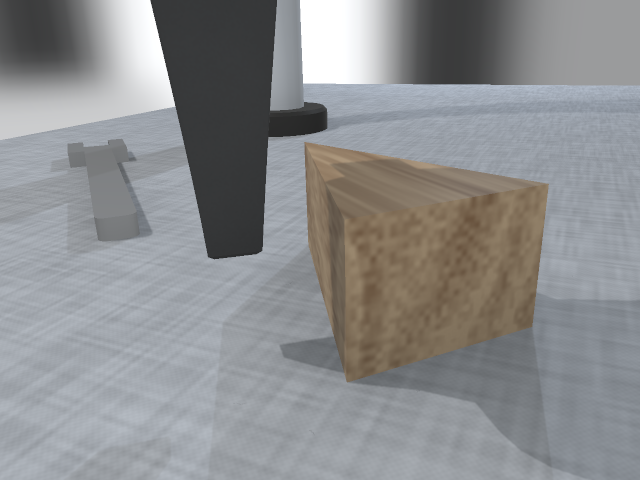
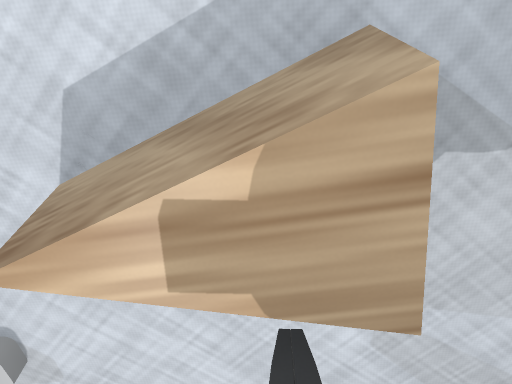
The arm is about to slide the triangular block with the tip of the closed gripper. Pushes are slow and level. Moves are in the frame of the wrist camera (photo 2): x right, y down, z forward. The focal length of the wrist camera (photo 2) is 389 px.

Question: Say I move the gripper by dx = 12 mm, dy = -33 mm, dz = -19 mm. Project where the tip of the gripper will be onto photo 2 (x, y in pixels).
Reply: (343, 236)

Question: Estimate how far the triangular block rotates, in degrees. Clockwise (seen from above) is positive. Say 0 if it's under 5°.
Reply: -25

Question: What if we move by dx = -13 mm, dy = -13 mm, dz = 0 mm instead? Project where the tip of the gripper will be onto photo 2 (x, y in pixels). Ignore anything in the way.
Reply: (242, 298)
